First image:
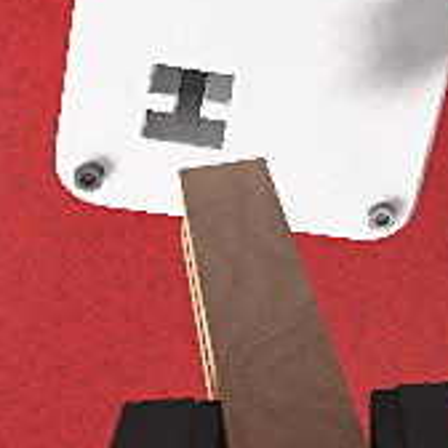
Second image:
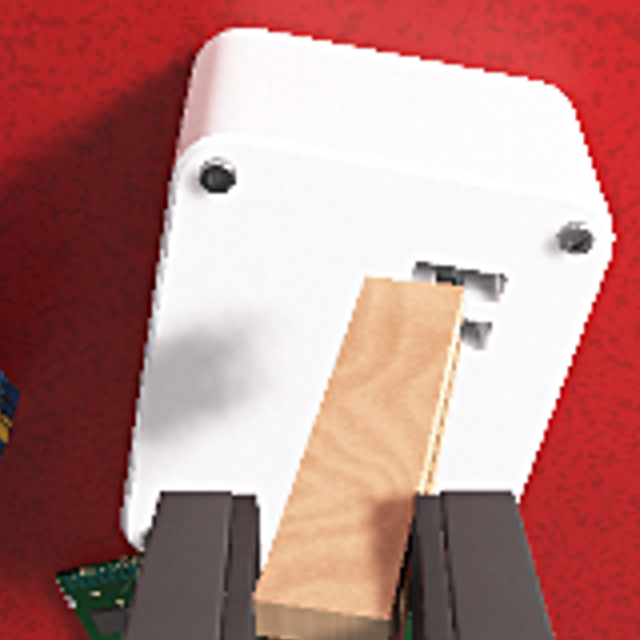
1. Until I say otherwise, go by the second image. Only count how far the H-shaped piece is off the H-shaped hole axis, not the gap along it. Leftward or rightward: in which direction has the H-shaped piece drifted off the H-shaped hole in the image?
Leftward
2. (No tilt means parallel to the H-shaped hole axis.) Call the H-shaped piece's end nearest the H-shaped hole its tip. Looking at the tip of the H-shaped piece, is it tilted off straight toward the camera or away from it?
Away
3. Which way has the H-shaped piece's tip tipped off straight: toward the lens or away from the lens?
Away from the lens, by 4°.
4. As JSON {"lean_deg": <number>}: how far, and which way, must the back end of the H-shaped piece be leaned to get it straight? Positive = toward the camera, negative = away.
{"lean_deg": -4}
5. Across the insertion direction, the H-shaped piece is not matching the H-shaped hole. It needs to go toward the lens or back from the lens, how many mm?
Back from the lens, 8.0 mm.
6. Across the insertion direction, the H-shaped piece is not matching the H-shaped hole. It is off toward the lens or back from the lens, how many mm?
Toward the lens, 8.0 mm.
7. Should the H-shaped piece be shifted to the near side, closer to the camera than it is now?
No
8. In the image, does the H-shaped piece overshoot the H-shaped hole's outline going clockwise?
No.
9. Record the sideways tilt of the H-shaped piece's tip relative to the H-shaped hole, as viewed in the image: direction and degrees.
Right, 11°
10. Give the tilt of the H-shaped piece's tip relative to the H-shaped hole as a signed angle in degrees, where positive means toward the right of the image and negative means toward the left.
+11°
